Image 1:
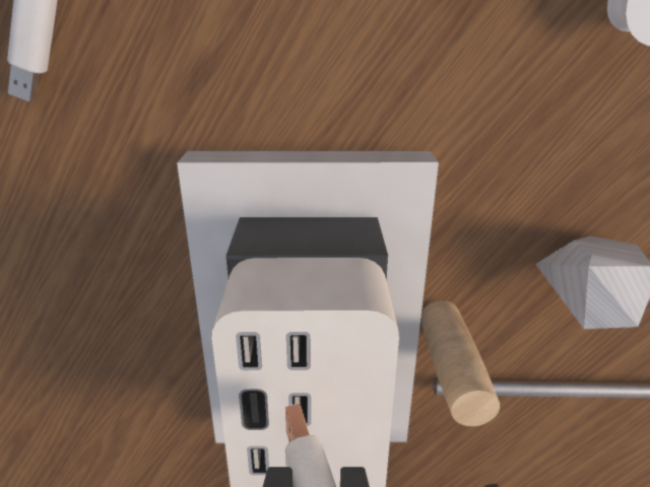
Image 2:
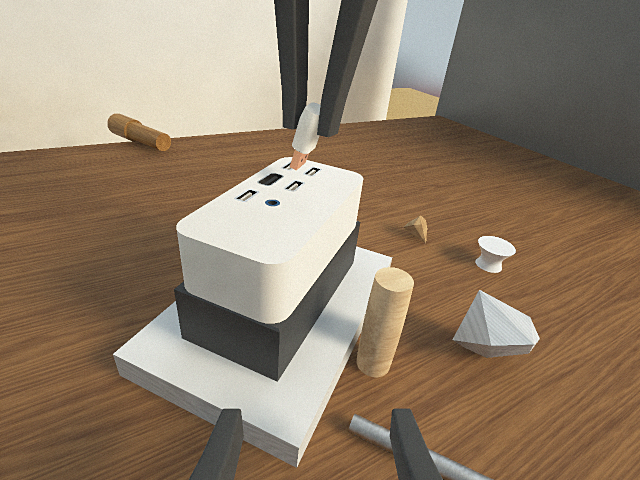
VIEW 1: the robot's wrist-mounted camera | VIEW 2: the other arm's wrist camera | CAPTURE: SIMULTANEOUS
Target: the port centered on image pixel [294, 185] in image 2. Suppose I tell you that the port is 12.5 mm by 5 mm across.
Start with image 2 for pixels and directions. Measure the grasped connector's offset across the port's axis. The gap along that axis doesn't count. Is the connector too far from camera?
Yes

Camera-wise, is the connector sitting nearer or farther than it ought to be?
farther

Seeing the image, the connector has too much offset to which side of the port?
The right

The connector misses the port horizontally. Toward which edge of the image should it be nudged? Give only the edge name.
left

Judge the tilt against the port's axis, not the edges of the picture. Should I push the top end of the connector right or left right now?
Left

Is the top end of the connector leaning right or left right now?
Right

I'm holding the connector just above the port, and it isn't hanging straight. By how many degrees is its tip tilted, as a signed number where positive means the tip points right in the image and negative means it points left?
-12°

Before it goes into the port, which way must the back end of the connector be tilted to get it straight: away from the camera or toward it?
The back end must be tilted 12° away from the camera.

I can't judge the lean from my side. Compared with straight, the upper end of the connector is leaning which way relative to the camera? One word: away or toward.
toward

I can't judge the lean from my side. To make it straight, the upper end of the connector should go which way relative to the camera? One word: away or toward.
away
